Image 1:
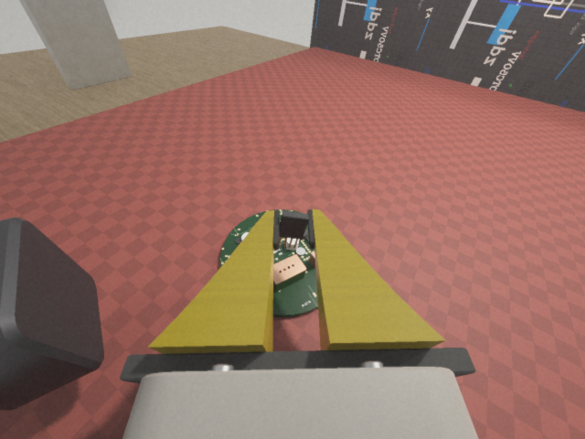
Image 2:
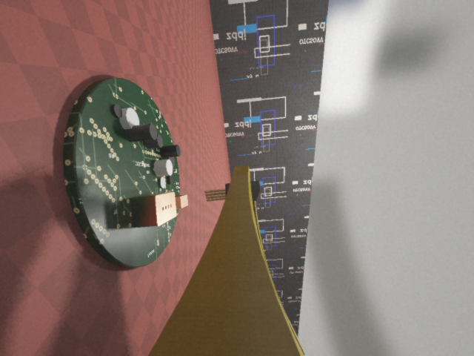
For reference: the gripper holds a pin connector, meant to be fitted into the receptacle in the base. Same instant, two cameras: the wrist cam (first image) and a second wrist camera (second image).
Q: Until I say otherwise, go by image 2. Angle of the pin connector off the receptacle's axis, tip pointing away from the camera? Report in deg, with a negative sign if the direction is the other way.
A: -8
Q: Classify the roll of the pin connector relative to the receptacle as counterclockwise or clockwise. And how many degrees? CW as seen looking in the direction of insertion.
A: 30° clockwise
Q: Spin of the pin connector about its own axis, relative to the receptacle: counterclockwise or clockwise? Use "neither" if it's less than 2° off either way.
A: Clockwise
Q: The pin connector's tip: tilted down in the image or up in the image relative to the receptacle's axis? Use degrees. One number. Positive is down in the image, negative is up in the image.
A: 1
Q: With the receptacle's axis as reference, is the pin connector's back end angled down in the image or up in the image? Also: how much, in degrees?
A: 1° up
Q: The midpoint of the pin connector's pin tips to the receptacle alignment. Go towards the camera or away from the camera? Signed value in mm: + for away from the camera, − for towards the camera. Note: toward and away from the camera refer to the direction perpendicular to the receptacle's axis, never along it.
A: 0
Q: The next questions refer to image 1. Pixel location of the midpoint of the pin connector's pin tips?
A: (286, 246)
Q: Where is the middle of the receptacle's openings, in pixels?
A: (286, 268)
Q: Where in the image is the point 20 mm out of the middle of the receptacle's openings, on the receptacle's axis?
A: (289, 245)
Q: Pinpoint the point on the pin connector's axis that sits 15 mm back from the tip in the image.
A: (293, 224)
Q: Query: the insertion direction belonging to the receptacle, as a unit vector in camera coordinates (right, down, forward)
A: [-0.08, 0.68, 0.73]
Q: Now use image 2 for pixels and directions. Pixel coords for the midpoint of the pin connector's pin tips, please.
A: (205, 196)
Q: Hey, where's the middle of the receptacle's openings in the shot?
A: (167, 207)
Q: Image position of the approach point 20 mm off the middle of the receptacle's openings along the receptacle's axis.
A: (218, 202)
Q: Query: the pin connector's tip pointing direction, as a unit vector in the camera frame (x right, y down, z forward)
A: [-0.99, 0.09, -0.10]
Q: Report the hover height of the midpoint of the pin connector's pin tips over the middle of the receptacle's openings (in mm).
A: 15
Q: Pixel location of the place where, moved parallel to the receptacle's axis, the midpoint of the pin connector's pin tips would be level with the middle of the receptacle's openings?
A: (167, 199)
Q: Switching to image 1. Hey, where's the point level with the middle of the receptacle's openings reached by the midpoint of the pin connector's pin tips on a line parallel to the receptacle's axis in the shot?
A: (284, 263)
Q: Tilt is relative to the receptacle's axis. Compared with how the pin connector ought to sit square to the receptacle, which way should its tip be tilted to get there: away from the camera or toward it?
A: Away from the camera
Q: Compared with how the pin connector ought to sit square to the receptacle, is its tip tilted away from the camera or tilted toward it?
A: Toward it
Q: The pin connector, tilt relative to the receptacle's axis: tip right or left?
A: Left
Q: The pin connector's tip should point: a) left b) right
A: b
